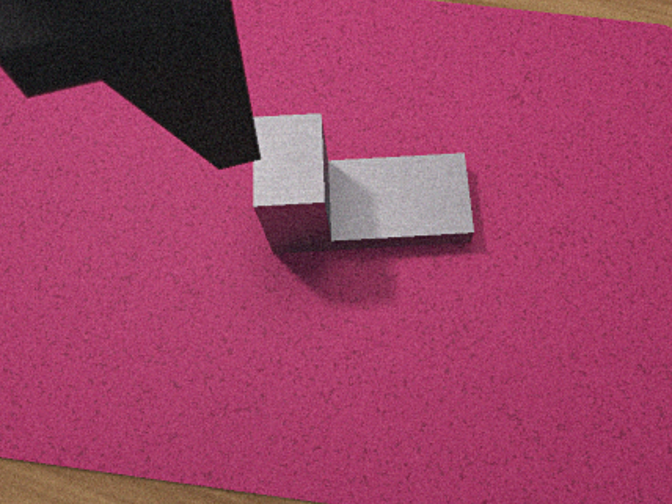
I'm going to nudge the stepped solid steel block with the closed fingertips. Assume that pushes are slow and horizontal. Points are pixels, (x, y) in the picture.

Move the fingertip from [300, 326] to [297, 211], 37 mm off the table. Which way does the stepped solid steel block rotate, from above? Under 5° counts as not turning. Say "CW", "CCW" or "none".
CW
